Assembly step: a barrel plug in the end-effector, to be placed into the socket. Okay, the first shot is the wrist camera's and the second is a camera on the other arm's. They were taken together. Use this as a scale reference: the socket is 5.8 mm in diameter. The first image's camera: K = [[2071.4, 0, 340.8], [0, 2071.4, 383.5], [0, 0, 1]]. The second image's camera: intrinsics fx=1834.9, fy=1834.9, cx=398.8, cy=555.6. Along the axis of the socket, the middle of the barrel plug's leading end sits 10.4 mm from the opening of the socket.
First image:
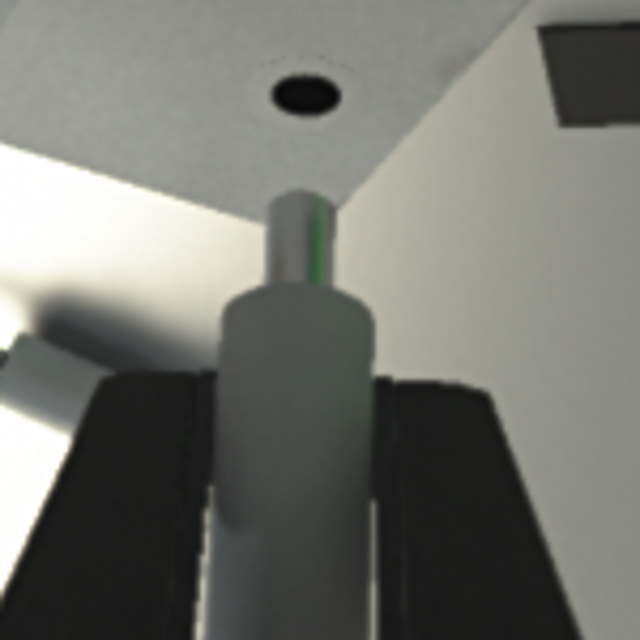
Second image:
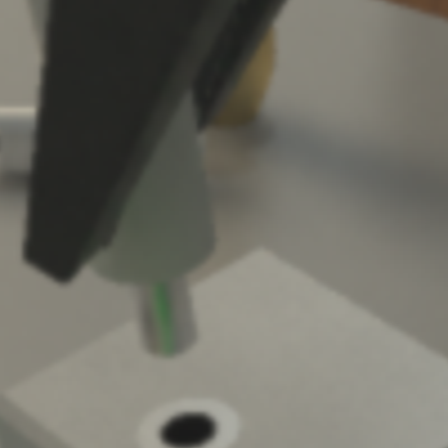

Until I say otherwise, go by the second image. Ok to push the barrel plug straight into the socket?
Yes. It's lined up and straight, so push it straight in.
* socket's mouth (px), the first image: x=306, y=95
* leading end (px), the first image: x=301, y=202
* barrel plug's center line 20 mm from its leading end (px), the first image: x=293, y=427
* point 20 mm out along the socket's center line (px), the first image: x=297, y=306
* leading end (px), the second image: x=170, y=345
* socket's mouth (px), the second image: x=188, y=431
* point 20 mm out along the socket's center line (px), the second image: x=154, y=259
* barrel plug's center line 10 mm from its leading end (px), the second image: x=152, y=256
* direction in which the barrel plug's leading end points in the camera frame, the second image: [0.07, 0.72, 0.69]
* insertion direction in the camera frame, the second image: [0.07, 0.72, 0.69]
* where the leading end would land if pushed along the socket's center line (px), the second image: x=187, y=430
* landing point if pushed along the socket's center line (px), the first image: x=306, y=96
